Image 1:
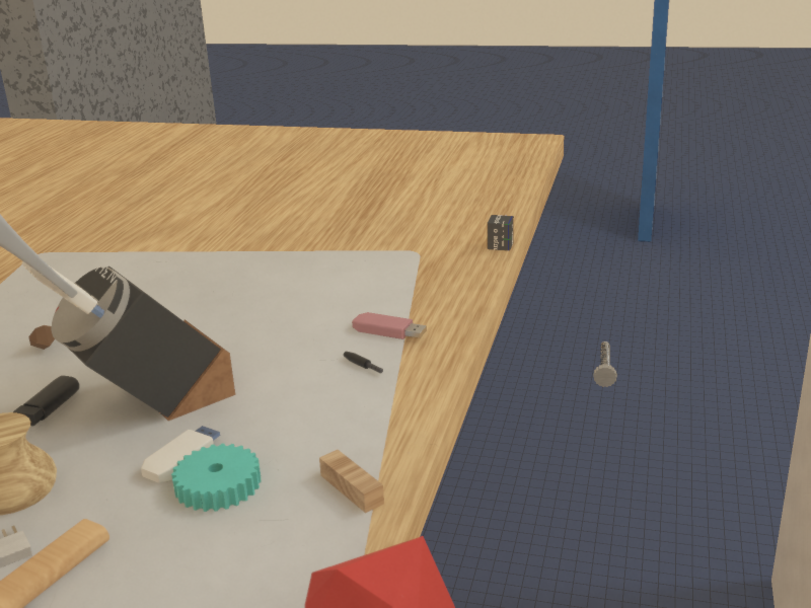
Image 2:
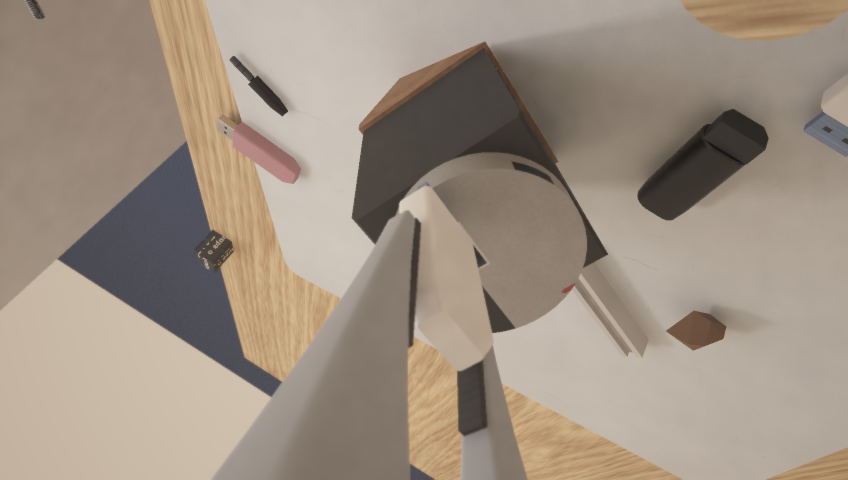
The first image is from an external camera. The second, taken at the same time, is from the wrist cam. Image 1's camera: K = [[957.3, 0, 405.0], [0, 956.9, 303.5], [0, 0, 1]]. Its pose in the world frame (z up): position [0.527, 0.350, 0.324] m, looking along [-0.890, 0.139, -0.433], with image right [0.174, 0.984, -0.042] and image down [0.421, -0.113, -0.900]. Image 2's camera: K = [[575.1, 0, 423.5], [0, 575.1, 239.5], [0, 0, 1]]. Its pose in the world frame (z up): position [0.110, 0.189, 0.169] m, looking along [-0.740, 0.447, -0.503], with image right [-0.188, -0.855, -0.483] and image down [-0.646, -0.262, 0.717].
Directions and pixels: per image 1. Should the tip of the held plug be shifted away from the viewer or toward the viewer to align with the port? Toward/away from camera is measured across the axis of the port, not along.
Away
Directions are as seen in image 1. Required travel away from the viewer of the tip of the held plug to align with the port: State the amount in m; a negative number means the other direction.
0.0161
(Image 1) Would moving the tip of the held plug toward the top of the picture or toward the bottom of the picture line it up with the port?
Up
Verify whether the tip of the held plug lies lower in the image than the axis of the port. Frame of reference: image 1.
Yes
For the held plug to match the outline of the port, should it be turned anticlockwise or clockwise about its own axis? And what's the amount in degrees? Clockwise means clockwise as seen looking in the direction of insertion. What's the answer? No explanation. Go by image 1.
1 deg anticlockwise
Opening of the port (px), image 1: (91, 302)
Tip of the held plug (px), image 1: (98, 311)
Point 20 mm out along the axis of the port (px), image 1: (65, 284)
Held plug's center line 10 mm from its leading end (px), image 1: (85, 302)
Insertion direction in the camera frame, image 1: [0.53, 0.52, 0.67]
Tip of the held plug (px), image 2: (434, 206)
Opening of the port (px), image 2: (464, 248)
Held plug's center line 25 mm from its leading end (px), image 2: (441, 261)
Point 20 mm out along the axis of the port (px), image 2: (473, 293)
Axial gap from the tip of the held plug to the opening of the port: 0.0018 m
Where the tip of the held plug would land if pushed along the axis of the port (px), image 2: (434, 202)
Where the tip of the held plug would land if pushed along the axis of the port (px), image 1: (101, 312)
